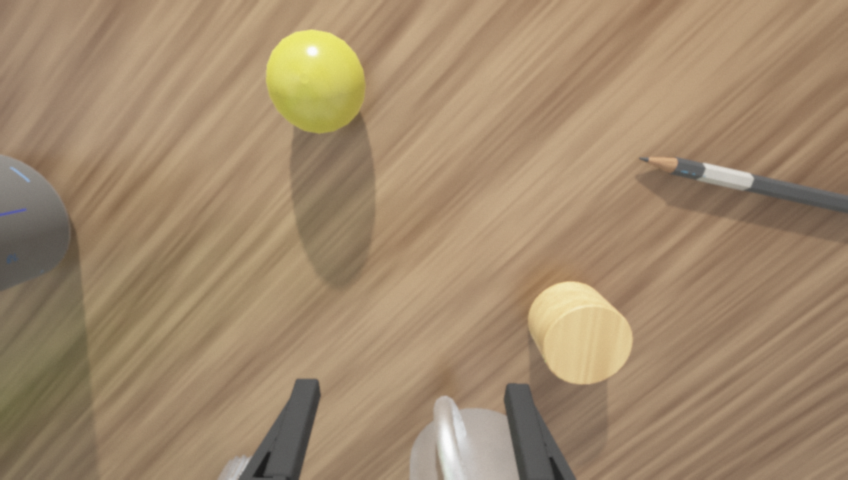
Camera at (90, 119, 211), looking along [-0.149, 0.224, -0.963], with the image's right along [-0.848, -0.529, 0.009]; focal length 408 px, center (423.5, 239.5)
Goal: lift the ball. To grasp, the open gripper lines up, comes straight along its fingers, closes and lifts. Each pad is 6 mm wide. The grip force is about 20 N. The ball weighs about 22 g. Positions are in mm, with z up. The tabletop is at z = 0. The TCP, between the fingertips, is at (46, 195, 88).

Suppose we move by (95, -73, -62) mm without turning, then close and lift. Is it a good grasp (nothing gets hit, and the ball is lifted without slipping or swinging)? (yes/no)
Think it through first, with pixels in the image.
Open fingertips: (237, 63) and (390, 68)
Their height above the table: 26 mm
Way in: clear.
The fingers overlap it by 17 mm from their tips.
Width at the pads: 38 mm
Once gripped, the pads press on it about 15° from head-on.
Weight: about 22 g
Center of mass: (317, 83)
The pads can hold that.
Answer: yes

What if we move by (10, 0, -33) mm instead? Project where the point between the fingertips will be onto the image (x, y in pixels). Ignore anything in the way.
(394, 330)

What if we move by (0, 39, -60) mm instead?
(375, 372)

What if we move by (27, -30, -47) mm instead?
(397, 242)
